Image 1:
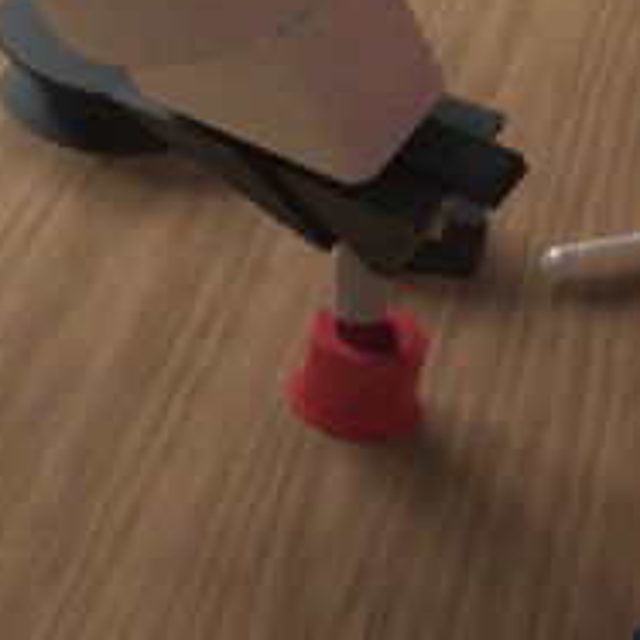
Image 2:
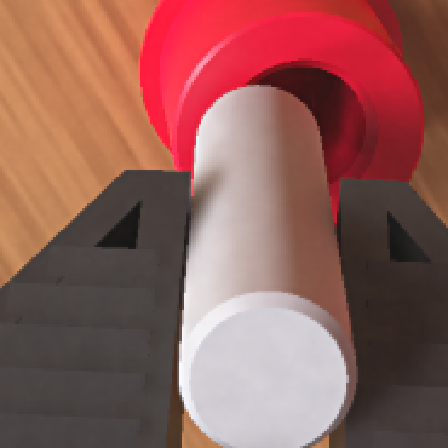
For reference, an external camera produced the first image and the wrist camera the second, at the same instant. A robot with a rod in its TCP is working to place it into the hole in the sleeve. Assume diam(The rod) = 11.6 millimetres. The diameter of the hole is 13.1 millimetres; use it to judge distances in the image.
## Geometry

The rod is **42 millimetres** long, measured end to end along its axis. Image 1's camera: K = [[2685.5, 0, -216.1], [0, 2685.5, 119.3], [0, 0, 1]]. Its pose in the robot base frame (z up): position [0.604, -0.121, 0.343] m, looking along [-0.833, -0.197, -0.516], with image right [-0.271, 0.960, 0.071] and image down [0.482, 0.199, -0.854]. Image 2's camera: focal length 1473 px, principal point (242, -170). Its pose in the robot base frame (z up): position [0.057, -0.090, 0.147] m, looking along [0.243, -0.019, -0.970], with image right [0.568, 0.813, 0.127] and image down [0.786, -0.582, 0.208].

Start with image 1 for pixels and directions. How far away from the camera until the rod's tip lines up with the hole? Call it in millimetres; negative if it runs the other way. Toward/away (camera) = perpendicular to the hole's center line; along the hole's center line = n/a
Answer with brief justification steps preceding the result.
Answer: Image 1: tip at (358, 314), hole at (370, 333)
Image 2: tip at (258, 142), hole at (300, 135)
Let g be the gap along the axis, d the offset away from image 1's camera, and s the offset to the right in image 1
s ≈ -3.4 mm
In image 1 it looks 3.4 mm out along the axis: 0.83 g + 0.55 d = 3.4
In image 2 it looks -0.8 mm out along the axis: 0.43 g - 0.88 d - 0.19 s = -0.8
Solving: g = 2.3 mm, d = 2.8 mm
Answer: -2.8

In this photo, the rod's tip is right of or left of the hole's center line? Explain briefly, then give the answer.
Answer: Tip at (358, 314), hole at (370, 333)
Gap along the axis ≈ 2.2 mm
Pushed straight in, it lands at (356, 322)
Its miss has a component of 16.3 px left
Scale that way ≈ 4.82 px/mm
Offset = 16.3 / 4.82 = 3.4 mm
Answer: left

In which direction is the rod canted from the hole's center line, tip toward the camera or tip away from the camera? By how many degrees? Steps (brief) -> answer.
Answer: If it were straight, the rod would be seen about 57° from end-on
It's seen about 63° from end-on
Its tail end leans 63 - 57 = 6° away from the camera, so its tip points toward the camera
Answer: toward, 6°

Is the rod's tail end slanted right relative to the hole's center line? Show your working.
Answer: Tip at (358, 314)
10 mm back along its center line: (364, 272)
If it were straight, that would be at (366, 275)
The difference has a component of 3.4 px left
At about 4.85 px/mm, that's 3.4 / 4.85 = 0.7 mm
Its tail end leans asin(0.7 / 10) = 4° that way, so its tip points right
Answer: no

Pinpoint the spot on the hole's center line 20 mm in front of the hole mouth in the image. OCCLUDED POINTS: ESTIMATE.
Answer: (388, 255)

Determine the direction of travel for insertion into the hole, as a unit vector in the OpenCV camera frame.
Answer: [-0.07, 0.85, 0.52]

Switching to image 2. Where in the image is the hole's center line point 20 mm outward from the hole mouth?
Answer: (340, 235)

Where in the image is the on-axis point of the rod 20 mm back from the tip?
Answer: (262, 233)

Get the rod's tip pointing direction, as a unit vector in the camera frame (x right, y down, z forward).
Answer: [0.00, -0.15, 0.99]

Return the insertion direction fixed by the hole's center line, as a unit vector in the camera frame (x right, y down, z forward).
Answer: [-0.13, -0.21, 0.97]

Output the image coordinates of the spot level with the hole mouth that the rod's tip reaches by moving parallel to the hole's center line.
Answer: (255, 132)

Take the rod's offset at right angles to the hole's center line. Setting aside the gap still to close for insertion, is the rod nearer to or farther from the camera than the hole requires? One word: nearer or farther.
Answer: nearer
